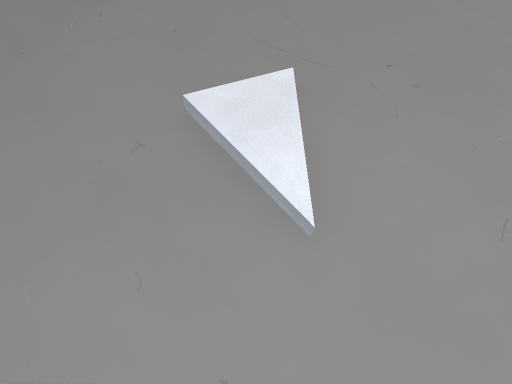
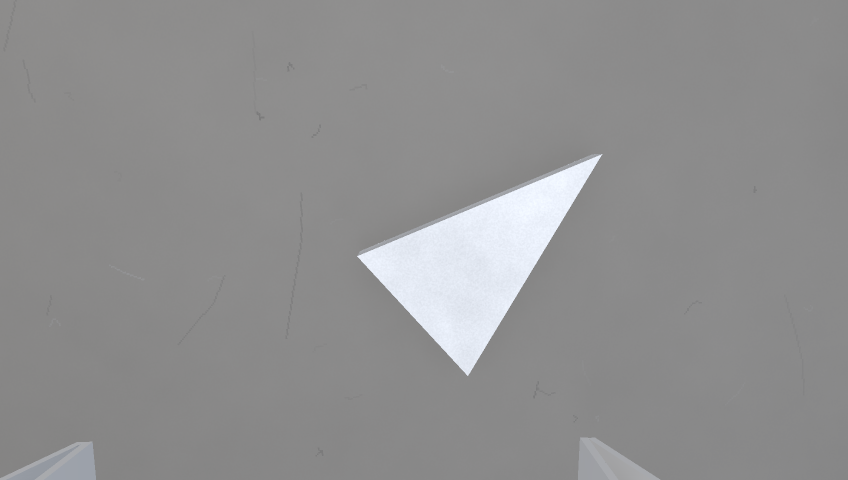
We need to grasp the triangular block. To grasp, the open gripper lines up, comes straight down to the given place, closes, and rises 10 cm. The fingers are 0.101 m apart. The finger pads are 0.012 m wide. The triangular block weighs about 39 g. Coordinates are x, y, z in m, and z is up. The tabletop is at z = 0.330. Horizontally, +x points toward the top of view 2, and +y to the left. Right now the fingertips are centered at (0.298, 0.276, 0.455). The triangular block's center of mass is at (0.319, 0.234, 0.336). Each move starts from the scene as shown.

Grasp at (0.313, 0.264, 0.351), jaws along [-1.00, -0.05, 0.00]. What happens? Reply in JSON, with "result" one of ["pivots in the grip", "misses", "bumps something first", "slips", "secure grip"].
{"result": "misses"}

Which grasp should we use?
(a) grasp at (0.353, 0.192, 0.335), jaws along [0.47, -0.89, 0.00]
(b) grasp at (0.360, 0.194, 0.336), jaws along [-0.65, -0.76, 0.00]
(b)

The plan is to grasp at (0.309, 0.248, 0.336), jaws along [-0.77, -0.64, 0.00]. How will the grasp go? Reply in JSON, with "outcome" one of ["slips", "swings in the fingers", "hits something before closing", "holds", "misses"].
{"outcome": "holds"}

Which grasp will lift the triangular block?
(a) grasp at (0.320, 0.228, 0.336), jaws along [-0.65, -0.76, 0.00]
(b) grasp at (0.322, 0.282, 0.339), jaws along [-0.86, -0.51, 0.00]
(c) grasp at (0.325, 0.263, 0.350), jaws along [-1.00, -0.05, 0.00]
(a)

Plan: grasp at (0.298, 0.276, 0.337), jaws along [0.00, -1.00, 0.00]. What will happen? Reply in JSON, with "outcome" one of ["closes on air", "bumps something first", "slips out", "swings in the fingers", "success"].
{"outcome": "bumps something first"}
